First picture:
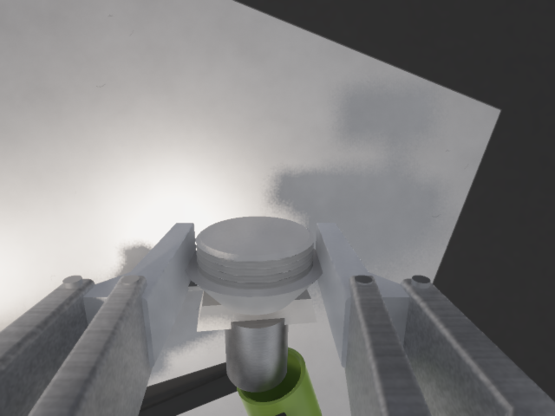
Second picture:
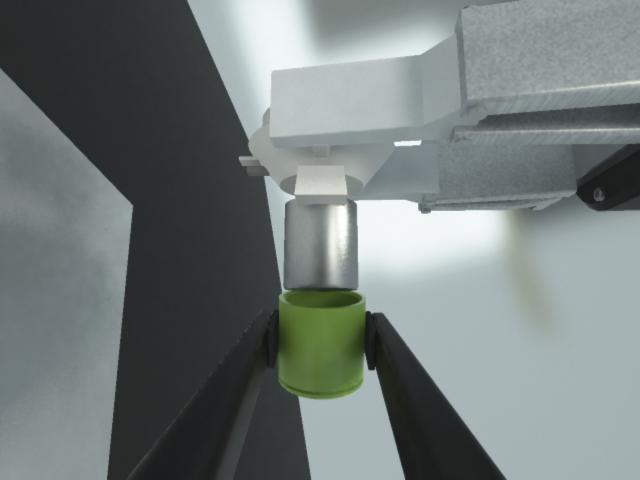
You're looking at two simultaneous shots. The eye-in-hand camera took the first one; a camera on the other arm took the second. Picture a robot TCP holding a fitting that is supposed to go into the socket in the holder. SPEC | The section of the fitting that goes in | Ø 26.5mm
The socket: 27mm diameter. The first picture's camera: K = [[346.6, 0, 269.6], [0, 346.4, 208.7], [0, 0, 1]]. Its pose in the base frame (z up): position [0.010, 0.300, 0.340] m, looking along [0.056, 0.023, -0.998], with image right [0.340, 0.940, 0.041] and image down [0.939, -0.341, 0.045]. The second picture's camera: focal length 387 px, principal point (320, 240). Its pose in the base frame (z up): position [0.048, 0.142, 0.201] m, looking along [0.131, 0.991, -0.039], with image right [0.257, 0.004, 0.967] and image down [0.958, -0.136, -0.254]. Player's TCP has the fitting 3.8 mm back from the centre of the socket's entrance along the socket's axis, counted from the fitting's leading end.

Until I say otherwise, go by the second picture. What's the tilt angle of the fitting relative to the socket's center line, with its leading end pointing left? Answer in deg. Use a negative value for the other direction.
-1
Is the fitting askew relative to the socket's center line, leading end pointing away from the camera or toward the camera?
Toward
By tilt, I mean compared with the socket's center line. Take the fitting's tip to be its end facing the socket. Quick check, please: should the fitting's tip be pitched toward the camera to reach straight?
No
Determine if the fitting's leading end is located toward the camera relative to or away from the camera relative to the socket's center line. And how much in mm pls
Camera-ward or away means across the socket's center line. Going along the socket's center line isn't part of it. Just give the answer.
5.0 mm toward
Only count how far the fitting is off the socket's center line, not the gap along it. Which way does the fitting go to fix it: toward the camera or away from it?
Away from the camera, 5.0 mm.
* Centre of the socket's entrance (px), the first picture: (270, 373)
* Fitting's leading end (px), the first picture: (257, 369)
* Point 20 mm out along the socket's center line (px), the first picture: (257, 337)
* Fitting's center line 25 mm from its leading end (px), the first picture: (256, 320)
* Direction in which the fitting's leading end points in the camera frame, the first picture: [0.00, 0.96, 0.29]
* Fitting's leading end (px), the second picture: (320, 289)
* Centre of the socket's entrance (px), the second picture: (322, 296)
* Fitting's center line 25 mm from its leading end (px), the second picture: (321, 220)
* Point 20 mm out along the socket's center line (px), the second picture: (323, 242)
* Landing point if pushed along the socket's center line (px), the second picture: (320, 300)
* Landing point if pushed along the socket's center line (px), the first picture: (259, 375)
